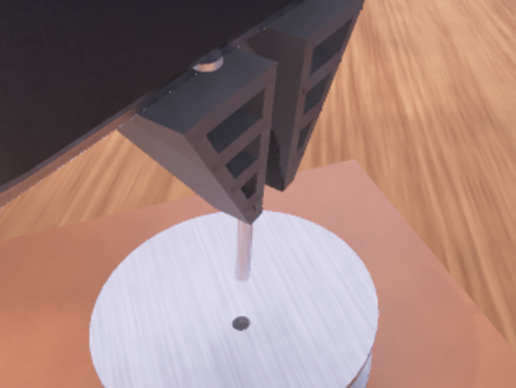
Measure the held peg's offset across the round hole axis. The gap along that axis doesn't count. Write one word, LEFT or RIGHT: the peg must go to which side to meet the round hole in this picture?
LEFT
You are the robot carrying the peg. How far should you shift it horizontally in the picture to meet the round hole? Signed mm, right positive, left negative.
-1 mm
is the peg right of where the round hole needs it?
yes
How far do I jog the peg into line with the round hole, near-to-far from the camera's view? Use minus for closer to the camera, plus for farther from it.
-6 mm
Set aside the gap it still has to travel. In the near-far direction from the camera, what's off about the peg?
It's too far from the camera.
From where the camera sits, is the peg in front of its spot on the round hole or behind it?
behind
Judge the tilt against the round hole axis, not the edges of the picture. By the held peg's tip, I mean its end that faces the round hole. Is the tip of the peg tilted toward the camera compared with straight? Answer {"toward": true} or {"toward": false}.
{"toward": true}
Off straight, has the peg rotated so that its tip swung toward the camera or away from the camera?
Toward the camera
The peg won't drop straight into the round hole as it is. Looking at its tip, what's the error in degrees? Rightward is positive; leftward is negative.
-6°
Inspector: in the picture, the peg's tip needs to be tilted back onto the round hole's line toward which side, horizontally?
Right
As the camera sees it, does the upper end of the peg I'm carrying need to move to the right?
No
